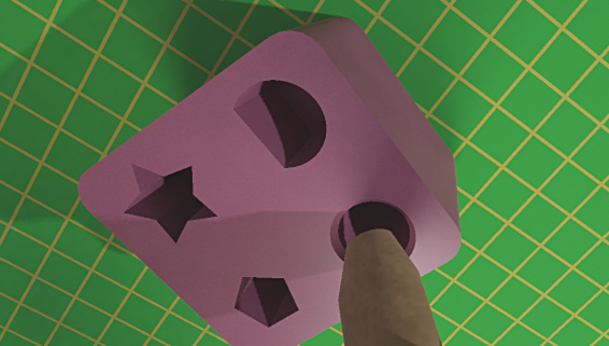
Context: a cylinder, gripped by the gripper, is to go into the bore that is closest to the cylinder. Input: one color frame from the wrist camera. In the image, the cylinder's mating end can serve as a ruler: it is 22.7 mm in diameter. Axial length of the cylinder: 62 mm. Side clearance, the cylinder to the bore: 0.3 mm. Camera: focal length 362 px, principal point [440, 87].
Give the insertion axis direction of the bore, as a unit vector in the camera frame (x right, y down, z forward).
[0.00, -0.27, 0.96]

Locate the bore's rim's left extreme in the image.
[337, 228]

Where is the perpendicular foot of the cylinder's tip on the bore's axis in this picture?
[370, 247]

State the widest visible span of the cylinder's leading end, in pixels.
49

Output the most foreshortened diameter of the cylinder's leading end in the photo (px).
24

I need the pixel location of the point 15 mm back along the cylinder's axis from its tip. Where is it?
[381, 293]

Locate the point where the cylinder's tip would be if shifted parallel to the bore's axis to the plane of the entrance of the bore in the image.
[372, 233]

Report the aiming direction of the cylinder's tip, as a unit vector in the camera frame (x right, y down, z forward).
[-0.35, -0.60, 0.72]

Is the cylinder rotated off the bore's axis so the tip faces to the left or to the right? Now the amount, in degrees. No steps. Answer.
26 degrees left

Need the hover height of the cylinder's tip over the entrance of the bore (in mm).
4.7

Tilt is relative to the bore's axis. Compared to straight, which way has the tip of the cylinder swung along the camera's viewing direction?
Toward the camera

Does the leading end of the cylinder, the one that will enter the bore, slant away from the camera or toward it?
toward

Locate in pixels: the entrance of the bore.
[373, 237]

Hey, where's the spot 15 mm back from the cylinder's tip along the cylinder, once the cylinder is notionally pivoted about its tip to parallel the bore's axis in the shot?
[359, 282]

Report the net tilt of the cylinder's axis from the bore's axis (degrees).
31
